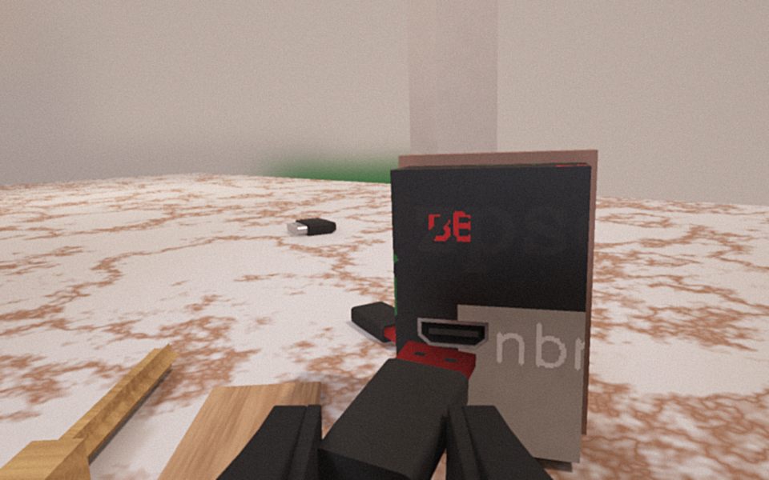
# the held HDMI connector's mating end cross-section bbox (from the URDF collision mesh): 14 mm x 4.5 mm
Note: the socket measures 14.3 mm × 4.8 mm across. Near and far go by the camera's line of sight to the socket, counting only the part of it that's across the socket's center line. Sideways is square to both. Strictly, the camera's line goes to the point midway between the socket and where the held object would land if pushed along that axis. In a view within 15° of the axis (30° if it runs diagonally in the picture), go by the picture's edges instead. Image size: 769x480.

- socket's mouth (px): [452, 333]
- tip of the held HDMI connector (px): [441, 356]
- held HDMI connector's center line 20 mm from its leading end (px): [404, 415]
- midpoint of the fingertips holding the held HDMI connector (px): [384, 447]
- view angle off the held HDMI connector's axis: 35.0°
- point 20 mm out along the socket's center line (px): [434, 372]
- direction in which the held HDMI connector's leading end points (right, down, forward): [0.41, -0.29, 0.87]
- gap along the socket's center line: 12.9 mm
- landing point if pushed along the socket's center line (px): [452, 333]
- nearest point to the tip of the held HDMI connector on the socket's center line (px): [441, 357]
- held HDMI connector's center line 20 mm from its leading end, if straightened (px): [418, 405]

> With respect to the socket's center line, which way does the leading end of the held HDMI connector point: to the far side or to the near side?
near side

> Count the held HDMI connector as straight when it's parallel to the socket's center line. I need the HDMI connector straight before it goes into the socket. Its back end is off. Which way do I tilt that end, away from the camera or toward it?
Toward the camera.

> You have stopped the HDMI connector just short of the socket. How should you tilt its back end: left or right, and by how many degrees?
Right, 4.3°
